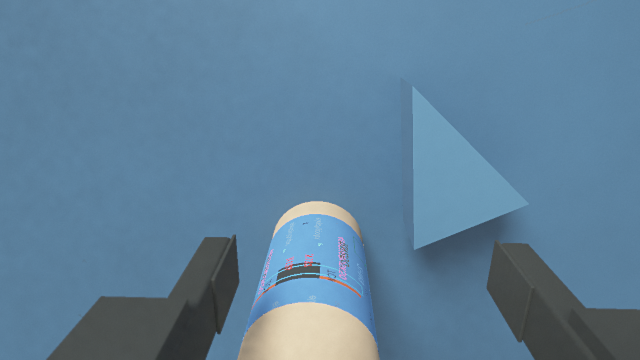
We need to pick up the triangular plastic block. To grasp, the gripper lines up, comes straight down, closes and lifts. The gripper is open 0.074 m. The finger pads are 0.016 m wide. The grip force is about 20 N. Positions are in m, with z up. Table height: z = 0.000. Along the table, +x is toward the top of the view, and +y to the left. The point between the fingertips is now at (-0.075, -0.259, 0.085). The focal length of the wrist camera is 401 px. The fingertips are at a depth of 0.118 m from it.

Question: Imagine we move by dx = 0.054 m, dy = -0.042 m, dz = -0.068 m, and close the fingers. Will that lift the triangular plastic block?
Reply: No.
